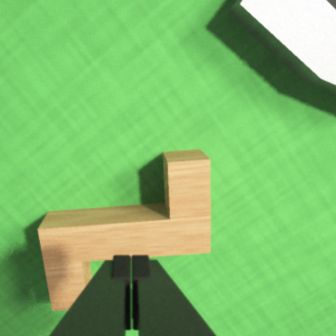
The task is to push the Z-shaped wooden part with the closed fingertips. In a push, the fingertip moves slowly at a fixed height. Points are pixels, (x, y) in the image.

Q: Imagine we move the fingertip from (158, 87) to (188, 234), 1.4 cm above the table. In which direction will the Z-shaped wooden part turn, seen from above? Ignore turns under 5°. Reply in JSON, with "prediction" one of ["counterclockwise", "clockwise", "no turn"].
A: {"prediction": "clockwise"}
